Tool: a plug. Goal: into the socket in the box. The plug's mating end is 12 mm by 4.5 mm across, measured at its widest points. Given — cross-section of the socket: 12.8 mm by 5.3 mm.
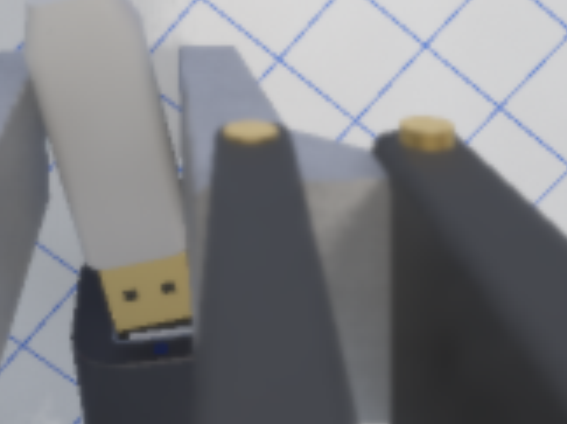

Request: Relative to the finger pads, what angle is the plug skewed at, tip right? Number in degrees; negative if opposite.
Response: 11
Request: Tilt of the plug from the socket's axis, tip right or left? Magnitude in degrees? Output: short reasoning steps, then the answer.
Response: Tip at x=157, y=312
30 mm back along its center line: x=109, y=131
If it were straight, that would be at x=131, y=115
The difference has a component of 23.9 px left
At about 7.54 px/mm, that's 23.9 / 7.54 = 3.2 mm
Its back end leans asin(3.2 / 30) = 6° that way, so its tip points right
Answer: 6° right
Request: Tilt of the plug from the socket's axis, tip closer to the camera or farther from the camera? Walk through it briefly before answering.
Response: Tip at x=157, y=312
30 mm back along its center line: x=109, y=131
If it were straight, that would be at x=131, y=115
The difference has a component of 10.2 px closer to the camera
At about 3.1 px/mm, that's 10.2 / 3.1 = 3.3 mm
Its back end leans asin(3.3 / 30) = 6° that way, so its tip points farther from the camera
Answer: farther
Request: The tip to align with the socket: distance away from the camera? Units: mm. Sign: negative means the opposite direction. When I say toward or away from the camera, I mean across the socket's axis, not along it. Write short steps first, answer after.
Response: Tip at x=157, y=312, socket at x=160, y=324
Gap along the axis ≈ 4.2 mm
Pushed straight in, it lands at x=161, y=338
Its miss has a component of 14.3 px closer to the camera
Scale that way ≈ 4.46 px/mm
Offset = 14.3 / 4.46 = 3.2 mm
Answer: 3.2
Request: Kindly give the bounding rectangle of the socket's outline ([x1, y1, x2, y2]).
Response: [116, 308, 205, 341]
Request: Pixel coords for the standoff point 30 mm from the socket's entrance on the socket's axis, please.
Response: x=135, y=134
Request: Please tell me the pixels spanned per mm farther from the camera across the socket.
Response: 4.4
